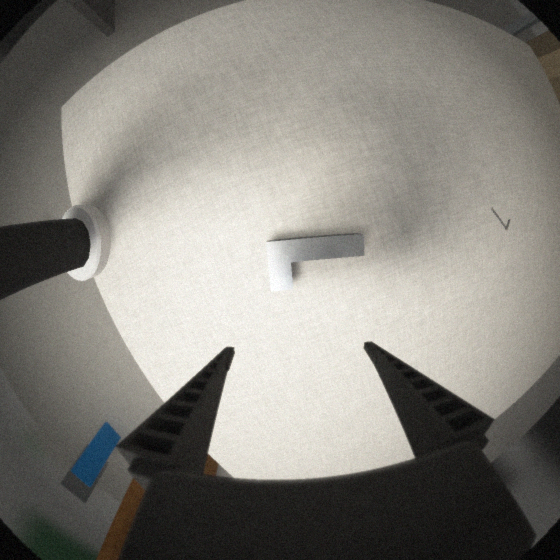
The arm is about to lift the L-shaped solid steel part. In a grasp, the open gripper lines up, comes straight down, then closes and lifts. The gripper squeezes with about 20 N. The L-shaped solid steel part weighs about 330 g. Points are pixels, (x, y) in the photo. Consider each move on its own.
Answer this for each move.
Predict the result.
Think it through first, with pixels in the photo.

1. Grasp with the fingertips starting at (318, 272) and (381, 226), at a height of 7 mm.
Way in: clear.
The fingers overlap it by 13 mm from their tips.
They meet a corner or a slope.
That's too steep for friction to hold.
Answer: It slips out as the fingers close.

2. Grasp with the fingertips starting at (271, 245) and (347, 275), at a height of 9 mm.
Way in: a finger hits the L-shaped solid steel part at (268, 248).
Answer: A finger hits the L-shaped solid steel part on the way in.
